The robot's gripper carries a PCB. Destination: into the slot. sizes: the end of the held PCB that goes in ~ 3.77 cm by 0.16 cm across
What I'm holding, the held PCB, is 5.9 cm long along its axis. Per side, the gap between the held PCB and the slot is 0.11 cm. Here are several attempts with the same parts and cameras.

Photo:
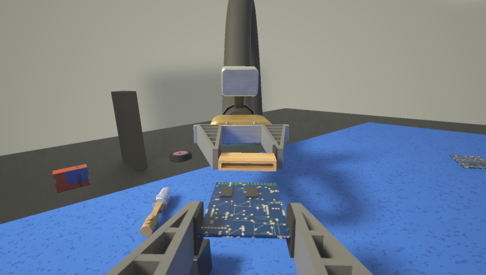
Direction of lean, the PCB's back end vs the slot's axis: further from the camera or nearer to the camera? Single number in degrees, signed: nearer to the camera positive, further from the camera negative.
0.0
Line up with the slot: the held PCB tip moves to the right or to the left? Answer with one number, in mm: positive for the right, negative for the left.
0
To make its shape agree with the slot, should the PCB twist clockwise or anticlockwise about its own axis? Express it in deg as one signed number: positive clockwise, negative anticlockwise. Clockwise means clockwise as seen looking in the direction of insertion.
0.0
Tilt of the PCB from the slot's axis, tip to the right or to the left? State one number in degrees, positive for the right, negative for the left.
0.0
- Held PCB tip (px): (246,183)
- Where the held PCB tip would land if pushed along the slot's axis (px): (247,165)
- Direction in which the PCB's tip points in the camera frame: [0.03, -0.19, 0.98]
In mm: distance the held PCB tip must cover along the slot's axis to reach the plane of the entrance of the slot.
Unclear at this size: probably 22 to 44 mm. A closer look would settle it.

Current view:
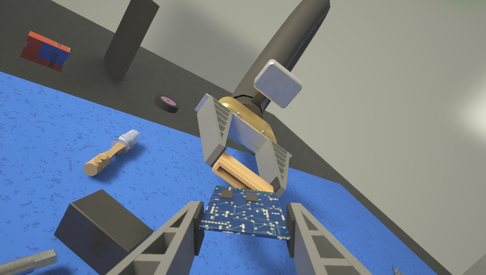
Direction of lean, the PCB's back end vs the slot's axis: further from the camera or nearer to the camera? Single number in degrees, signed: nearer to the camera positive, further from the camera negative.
7.8
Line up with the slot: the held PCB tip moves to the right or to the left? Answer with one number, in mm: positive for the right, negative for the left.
-2
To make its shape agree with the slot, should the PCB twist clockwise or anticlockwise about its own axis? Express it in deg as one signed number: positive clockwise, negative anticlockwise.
30.3
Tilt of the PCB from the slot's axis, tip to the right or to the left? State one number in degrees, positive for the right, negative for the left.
-1.2
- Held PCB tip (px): (245,190)
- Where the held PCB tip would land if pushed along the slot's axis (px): (246,188)
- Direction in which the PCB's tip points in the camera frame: [0.02, -0.09, 1.00]
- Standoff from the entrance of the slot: 3 mm

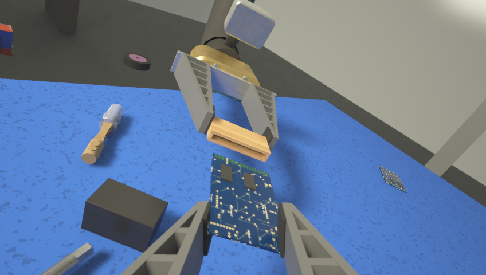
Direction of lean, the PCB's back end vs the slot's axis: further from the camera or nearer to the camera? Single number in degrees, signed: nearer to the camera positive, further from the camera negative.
0.3
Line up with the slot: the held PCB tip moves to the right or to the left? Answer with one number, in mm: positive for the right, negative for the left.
0
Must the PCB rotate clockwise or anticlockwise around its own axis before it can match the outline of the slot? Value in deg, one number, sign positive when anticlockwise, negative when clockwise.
0.0
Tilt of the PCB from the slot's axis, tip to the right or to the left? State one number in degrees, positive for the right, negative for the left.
-0.2
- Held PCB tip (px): (241,164)
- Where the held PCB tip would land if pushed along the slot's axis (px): (239,146)
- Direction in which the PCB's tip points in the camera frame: [-0.07, -0.47, 0.88]
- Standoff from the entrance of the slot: 21 mm

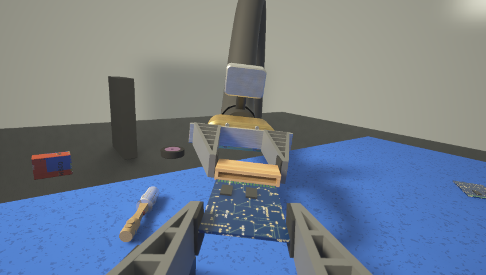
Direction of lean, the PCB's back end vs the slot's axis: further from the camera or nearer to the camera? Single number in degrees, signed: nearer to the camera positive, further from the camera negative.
0.0
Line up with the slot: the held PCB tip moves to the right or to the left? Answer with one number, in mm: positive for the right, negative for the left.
1
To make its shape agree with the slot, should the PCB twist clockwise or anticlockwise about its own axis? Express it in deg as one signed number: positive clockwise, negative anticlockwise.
0.0
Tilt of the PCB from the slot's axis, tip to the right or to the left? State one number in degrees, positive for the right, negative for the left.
-0.2
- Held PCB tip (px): (245,183)
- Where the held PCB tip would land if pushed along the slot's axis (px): (246,176)
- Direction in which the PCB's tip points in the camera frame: [0.02, -0.19, 0.98]
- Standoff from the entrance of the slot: 13 mm

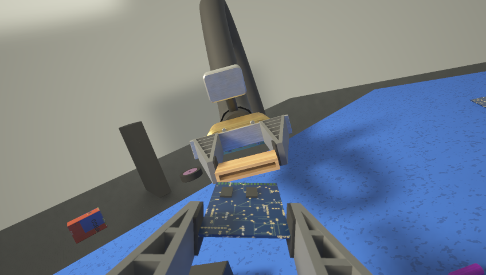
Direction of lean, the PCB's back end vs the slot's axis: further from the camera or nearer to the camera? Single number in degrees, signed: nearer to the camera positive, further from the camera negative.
0.0
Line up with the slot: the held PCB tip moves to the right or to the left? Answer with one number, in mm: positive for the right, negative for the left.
0
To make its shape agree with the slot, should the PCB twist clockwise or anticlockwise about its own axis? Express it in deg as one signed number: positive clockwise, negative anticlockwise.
-15.2
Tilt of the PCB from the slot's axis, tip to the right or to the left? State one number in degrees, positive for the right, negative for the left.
0.0
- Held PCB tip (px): (246,183)
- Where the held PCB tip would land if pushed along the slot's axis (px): (246,174)
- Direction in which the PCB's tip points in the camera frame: [0.03, -0.19, 0.98]
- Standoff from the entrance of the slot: 17 mm

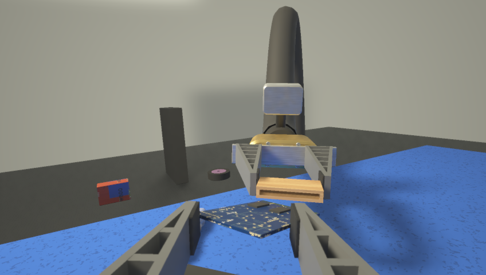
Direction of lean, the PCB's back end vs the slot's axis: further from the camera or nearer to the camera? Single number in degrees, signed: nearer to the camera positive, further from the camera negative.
11.9
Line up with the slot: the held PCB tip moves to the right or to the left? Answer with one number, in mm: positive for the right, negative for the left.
0
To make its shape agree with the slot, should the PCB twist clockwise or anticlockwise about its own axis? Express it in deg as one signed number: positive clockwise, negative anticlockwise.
0.0
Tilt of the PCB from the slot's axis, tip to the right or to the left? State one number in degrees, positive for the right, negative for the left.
27.2
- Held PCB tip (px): (289,207)
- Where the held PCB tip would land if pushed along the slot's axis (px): (289,195)
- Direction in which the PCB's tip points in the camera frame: [0.61, 0.10, 0.79]
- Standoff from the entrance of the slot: 20 mm

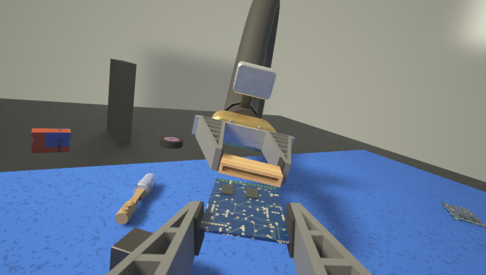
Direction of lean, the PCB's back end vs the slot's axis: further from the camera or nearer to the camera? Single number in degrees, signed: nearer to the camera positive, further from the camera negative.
0.0
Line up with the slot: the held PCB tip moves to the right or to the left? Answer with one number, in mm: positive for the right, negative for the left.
2
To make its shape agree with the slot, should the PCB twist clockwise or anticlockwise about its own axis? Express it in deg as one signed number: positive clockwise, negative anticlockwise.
5.1
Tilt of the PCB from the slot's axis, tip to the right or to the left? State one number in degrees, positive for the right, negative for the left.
0.0
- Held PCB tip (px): (246,183)
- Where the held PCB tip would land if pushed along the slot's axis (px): (246,174)
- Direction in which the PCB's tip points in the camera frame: [0.03, -0.19, 0.98]
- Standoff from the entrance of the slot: 18 mm

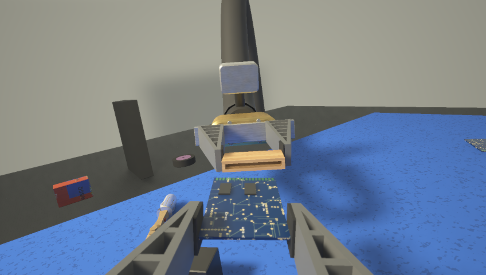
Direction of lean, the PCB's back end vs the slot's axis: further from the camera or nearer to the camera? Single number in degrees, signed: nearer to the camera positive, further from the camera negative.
-4.3
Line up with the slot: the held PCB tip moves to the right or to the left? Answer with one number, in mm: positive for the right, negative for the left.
6
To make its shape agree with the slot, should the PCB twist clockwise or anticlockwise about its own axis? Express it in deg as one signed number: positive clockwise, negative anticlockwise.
-4.2
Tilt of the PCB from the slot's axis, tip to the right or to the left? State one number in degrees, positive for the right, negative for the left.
-1.4
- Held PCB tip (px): (244,178)
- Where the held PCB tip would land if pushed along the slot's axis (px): (245,167)
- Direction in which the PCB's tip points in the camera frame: [0.00, -0.26, 0.97]
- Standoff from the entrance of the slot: 22 mm
